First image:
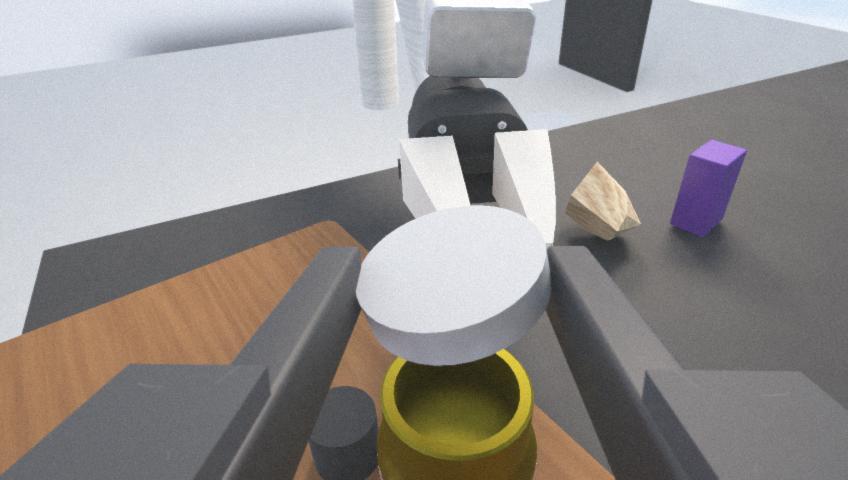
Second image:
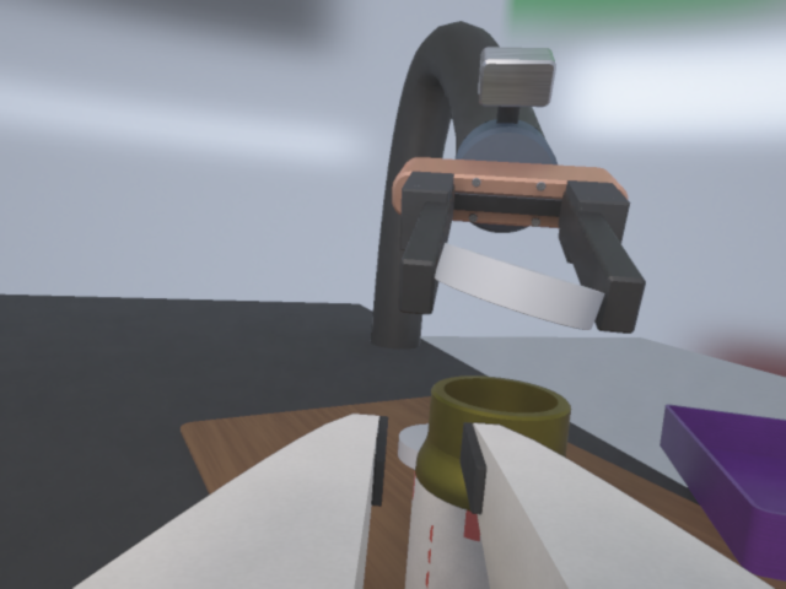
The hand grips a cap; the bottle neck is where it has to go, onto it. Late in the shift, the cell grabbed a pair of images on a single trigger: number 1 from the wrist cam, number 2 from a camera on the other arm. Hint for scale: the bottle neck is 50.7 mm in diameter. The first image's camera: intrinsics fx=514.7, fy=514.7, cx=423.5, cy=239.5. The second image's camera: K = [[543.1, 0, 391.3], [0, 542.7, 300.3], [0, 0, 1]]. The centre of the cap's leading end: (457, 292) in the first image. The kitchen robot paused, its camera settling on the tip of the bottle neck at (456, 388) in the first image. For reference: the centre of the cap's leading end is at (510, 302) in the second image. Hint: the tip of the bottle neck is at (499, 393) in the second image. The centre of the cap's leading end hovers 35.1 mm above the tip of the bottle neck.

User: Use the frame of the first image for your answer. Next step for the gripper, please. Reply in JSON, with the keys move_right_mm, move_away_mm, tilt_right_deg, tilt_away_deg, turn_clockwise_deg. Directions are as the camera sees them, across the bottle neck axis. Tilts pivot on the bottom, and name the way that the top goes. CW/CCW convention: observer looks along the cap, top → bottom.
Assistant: {"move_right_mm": -0.1, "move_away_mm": -7.4, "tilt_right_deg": 13, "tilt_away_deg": 1, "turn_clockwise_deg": 0}
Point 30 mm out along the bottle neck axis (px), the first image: (456, 322)
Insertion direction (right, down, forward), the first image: [0.03, 0.82, 0.58]
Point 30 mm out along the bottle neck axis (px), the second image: (508, 313)
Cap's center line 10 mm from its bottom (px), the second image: (519, 274)
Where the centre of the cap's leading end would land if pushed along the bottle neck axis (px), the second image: (500, 399)
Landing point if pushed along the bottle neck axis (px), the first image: (456, 370)
